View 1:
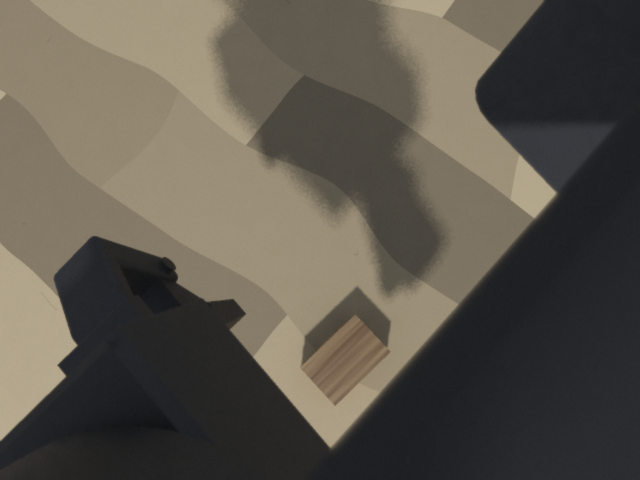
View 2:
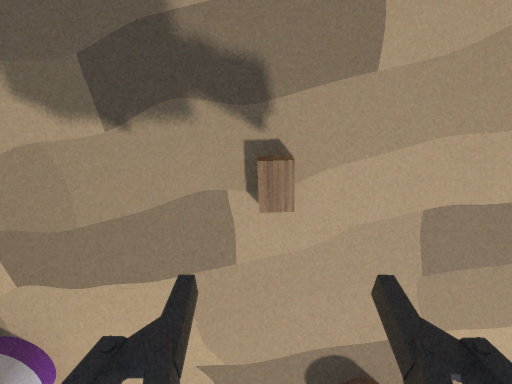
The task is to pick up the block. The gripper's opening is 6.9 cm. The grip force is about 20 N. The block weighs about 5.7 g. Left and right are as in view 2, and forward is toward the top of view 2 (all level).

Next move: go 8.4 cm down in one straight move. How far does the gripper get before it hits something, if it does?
About 8.0 cm
